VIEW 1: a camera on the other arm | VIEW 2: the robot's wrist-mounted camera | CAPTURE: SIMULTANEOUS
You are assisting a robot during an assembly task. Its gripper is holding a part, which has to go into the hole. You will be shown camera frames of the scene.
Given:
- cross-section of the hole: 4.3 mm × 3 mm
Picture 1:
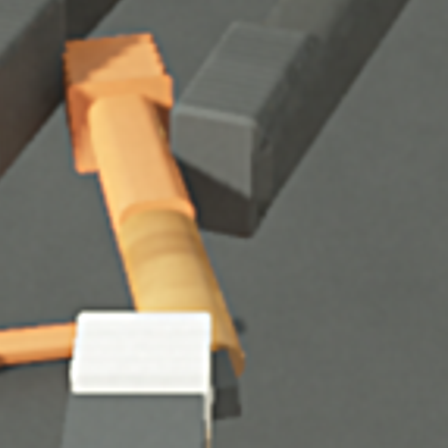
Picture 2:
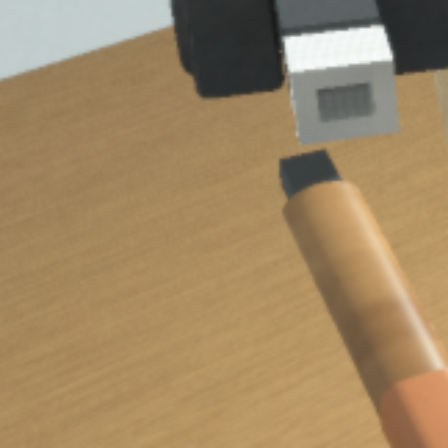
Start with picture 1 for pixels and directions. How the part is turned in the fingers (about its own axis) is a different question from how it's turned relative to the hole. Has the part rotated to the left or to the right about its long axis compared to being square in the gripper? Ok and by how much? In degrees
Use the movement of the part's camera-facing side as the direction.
Left, 8 deg
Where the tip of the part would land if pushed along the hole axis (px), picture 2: (301, 160)
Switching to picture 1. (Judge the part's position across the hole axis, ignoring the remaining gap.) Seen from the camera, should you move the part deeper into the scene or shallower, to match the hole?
Shallower
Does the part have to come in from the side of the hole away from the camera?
Yes
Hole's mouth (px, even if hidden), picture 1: (147, 356)
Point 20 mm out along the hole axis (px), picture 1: (163, 182)
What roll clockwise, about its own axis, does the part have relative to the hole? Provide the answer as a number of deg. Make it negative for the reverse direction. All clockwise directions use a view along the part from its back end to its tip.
2
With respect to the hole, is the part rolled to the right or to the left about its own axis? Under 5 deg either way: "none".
none
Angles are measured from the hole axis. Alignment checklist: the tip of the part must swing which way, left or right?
left
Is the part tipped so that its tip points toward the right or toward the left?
Its tip points toward the right.
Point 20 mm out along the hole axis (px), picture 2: (382, 247)
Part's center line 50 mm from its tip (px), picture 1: (121, 118)
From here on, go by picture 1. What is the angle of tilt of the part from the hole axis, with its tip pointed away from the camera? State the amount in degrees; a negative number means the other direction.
-10
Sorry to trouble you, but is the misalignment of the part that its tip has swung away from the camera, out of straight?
No
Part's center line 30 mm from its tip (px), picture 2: (442, 442)
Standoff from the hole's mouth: 0.8 mm
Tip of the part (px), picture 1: (211, 405)
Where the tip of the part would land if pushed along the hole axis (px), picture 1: (211, 413)
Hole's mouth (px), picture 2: (346, 102)
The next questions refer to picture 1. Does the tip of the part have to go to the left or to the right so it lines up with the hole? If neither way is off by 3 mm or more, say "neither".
Left
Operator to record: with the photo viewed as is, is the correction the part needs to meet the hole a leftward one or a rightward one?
Leftward
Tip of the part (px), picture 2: (302, 165)
